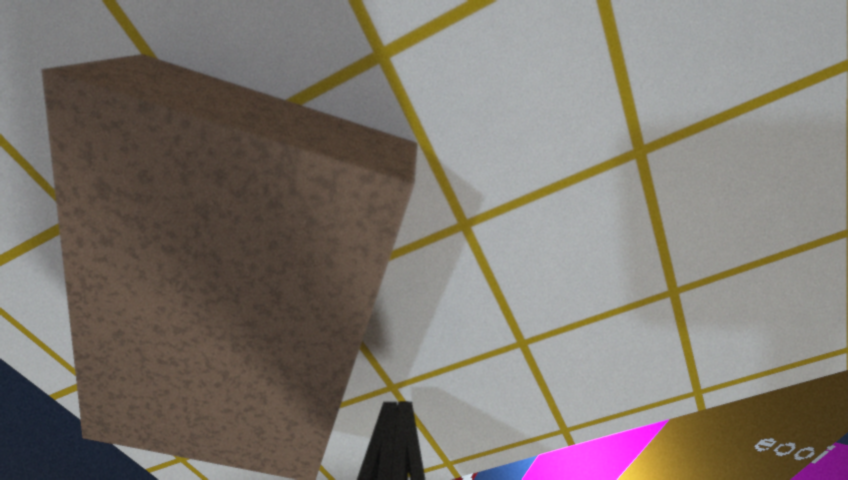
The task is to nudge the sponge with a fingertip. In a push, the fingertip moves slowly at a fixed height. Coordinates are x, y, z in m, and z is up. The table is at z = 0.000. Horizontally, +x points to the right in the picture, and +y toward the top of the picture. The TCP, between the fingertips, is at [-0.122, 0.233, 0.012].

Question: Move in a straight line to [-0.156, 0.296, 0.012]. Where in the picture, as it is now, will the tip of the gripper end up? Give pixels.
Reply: [233, 215]

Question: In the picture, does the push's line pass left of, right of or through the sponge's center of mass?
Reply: Right of it

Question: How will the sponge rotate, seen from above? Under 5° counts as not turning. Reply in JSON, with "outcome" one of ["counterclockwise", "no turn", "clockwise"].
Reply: {"outcome": "counterclockwise"}

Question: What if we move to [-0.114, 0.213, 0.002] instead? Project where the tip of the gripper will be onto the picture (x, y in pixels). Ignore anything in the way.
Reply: [426, 430]

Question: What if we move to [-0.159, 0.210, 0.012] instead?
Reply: [283, 464]
